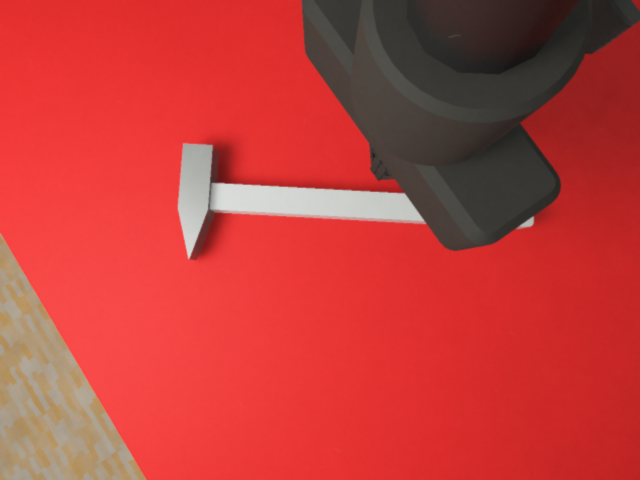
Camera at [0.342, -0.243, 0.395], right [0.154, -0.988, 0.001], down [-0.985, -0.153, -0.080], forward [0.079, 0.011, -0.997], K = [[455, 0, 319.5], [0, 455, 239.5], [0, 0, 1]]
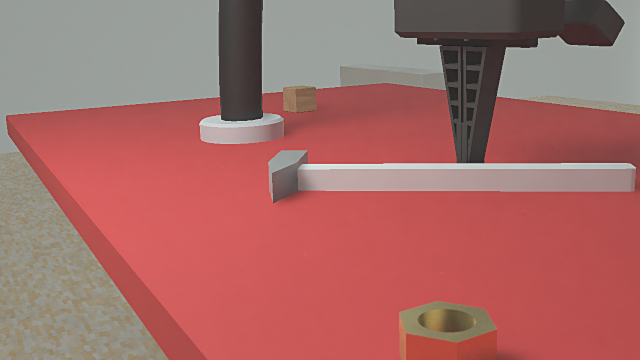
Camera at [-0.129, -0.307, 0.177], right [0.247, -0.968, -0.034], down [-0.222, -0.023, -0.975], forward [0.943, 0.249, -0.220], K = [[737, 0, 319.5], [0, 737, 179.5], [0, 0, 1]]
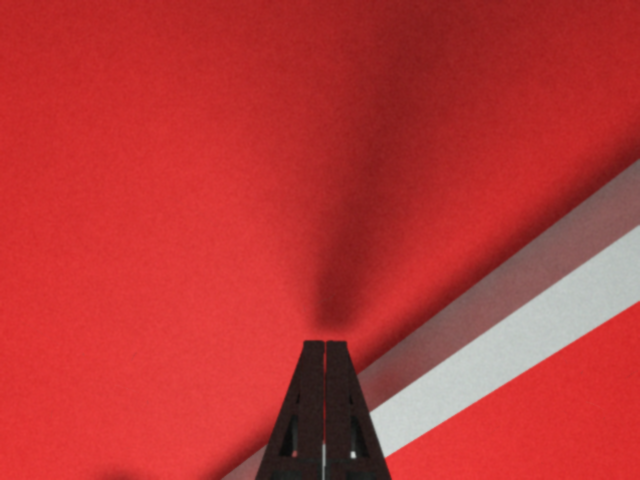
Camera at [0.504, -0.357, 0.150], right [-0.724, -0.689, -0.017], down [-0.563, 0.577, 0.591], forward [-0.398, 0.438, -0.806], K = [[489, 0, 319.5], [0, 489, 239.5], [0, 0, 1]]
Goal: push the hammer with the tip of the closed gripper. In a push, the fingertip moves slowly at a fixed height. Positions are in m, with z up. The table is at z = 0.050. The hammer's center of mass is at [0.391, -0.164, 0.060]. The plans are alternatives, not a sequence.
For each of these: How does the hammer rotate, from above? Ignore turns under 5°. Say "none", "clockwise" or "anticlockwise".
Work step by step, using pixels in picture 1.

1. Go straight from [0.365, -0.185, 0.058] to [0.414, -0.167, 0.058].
Center of mass: [225, 194]
Path: [246, 234] to [234, 166]
Looking along the push, its line passes 0.010 m right of the center of mass.
Pushing on the right turns it counterclockwise.
Answer: anticlockwise

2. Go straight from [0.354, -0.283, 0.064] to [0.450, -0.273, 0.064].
Center of mass: [225, 194]
Path: [376, 269] to [382, 138]
Looking along the push, its line passes 0.114 m right of the center of mass.
Pushing on the right turns it counterclockwise.
Answer: anticlockwise

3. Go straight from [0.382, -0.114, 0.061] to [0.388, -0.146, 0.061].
Center of mass: [225, 194]
Path: [155, 196] to [199, 195]
The line of the push goes through the center of mass.
That leaves almost no lever to turn it.
Answer: none
